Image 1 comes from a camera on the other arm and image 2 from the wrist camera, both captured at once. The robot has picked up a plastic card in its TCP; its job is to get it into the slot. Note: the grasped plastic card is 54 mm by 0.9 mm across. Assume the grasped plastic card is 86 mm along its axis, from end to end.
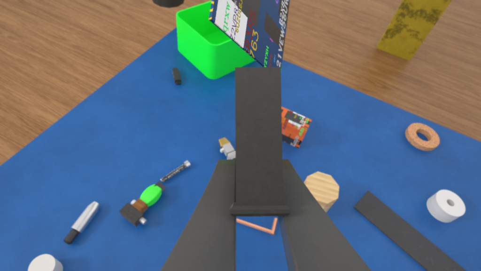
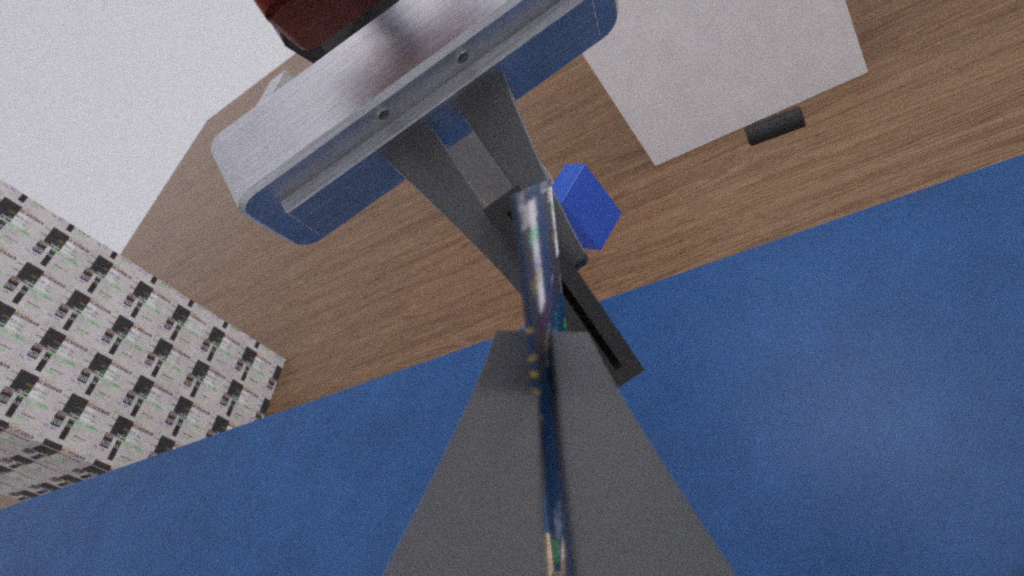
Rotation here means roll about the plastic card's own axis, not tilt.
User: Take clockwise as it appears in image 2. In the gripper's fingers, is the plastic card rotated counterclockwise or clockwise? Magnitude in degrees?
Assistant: Counterclockwise, 7.9°

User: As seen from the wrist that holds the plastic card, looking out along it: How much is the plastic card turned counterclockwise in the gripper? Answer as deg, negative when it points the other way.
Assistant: 7.9

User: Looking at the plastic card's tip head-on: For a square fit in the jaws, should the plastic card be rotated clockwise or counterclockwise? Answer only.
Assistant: Counterclockwise

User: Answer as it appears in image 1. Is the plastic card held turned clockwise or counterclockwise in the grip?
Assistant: Clockwise
